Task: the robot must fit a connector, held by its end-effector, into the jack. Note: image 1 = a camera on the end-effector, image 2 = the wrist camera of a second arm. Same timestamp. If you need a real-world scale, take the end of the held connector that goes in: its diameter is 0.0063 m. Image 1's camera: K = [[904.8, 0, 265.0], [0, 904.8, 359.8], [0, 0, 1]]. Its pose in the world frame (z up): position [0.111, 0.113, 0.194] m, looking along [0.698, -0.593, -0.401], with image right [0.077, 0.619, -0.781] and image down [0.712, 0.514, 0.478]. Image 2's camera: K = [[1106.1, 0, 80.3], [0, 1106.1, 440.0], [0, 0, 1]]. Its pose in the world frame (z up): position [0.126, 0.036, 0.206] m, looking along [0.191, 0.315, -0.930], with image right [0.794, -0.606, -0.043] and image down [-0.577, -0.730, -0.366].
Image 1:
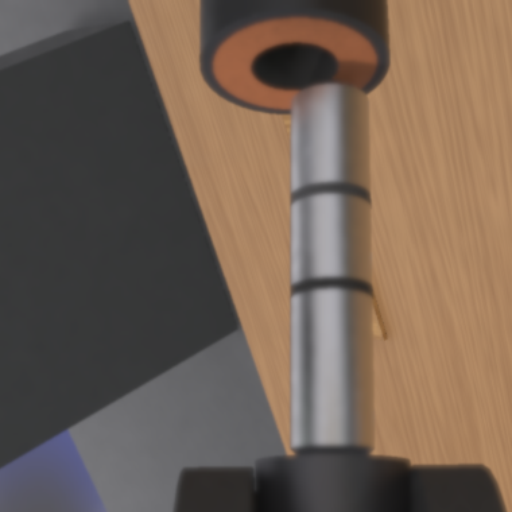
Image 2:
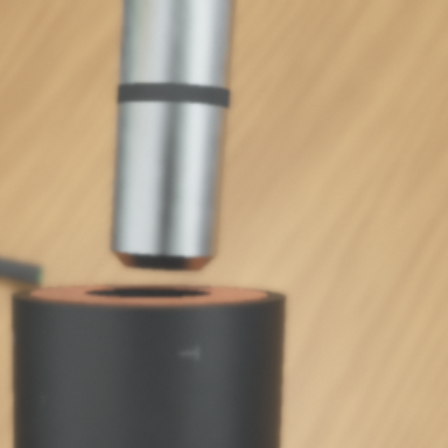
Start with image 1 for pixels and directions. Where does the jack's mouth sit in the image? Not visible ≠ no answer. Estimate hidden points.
x=294, y=67
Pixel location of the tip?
x=329, y=92
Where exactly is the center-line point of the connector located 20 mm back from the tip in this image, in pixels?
x=331, y=331
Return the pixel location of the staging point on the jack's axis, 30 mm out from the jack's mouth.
x=301, y=439
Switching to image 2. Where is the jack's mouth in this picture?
x=147, y=293
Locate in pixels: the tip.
x=162, y=268
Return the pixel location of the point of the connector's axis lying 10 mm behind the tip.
x=173, y=88
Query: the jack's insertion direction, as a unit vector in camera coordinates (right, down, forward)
[0.00, 0.98, 0.21]
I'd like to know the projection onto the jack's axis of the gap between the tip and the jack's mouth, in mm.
1.2
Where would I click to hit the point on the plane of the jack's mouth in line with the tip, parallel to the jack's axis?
x=162, y=289
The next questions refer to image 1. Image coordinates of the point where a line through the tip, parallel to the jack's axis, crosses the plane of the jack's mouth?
x=329, y=79
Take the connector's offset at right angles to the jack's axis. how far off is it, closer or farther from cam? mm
farther, 2.1 mm
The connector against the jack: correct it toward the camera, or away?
toward the camera
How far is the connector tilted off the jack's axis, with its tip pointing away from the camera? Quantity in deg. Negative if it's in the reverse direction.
-3
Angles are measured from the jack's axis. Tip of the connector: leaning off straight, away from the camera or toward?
Toward
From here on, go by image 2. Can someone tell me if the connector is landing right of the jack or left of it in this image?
It's landing right of it.
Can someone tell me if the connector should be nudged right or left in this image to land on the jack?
It should be nudged left.
